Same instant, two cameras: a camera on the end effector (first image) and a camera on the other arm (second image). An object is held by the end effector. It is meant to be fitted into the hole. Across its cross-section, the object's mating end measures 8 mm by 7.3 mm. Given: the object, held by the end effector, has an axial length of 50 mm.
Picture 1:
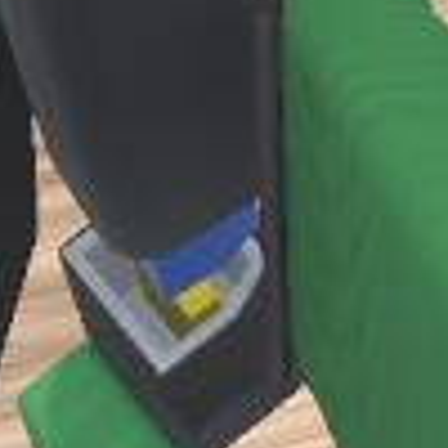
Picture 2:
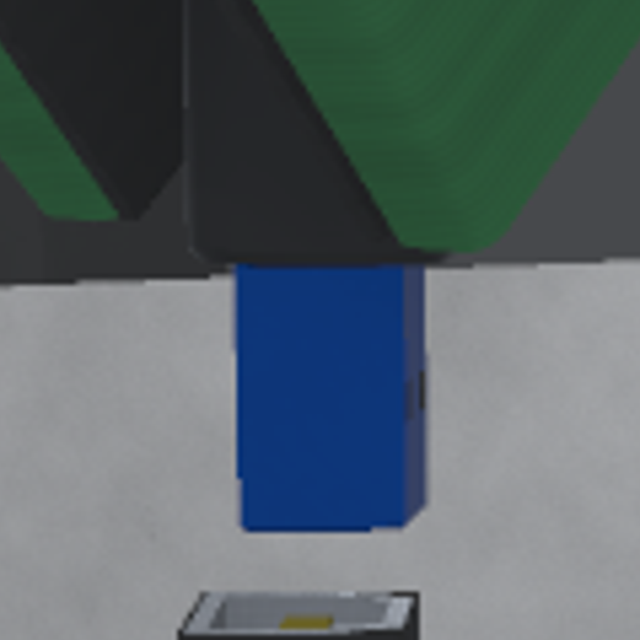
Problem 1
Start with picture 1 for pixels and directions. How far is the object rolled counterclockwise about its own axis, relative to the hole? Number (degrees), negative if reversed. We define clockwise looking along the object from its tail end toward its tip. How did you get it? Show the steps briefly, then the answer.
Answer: Across its tip, its midline runs from (131,251) to (235,187)
Matched to the hole, that would run from (135,256) to (232,182)
So it's rolled about 6° clockwise
Answer: -6
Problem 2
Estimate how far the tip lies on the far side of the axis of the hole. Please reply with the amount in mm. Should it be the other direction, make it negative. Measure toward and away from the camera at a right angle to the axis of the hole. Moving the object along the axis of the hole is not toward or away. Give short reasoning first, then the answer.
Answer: Picture 1: tip at (184,219), hole at (172,264)
Picture 2: tip at (337,518), hole at (302,612)
Let g be the gap along the axis, d the offset away from picture 1's camera, and s the offset to the right in picture 1
s ≈ 1.3 mm
In picture 1 it looks 2.4 mm out along the axis: 0.33 g + 0.94 d - 0.01 s = 2.4
In picture 2 it looks 4.2 mm out along the axis: 0.98 g + 0.16 d - 0.09 s = 4.2
Solving: g = 4.2 mm, d = 1.1 mm
Answer: +1.1
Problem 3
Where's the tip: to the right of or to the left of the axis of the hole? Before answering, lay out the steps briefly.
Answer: Tip at (184,219), hole at (172,264)
Gap along the axis ≈ 4.2 mm
Pushed straight in, it lands at (189,242)
Its miss has a component of 21.2 px right
Scale that way ≈ 16.5 px/mm
Offset = 21.2 / 16.5 = 1.3 mm
Answer: Right
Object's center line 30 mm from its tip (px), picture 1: (137,27)
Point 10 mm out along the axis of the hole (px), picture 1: (159,209)
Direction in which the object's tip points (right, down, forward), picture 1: [-0.05, 0.47, 0.88]
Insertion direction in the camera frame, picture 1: [-0.05, 0.47, 0.88]
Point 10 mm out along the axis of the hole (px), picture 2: (299,393)
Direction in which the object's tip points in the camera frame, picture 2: [-0.01, 0.98, 0.18]
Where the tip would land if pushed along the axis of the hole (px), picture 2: (339,610)
